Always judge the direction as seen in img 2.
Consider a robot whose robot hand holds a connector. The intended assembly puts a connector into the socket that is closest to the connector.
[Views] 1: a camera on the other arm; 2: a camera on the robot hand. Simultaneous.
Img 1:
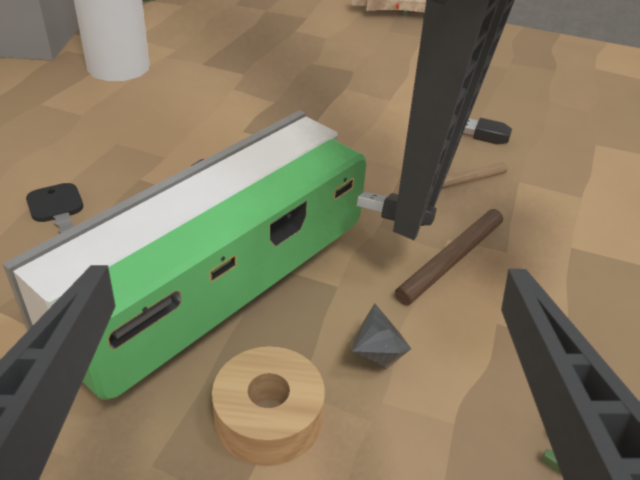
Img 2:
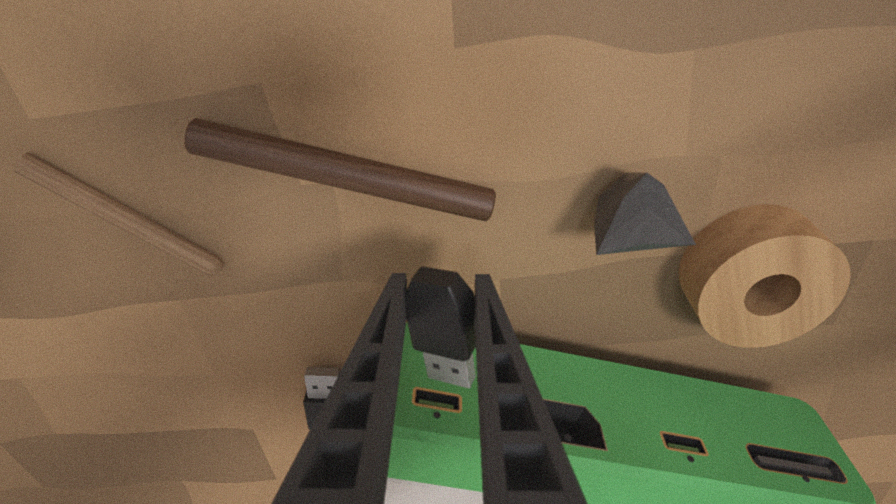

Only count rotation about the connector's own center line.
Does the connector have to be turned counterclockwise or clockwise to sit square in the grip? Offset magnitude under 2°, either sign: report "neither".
Counterclockwise
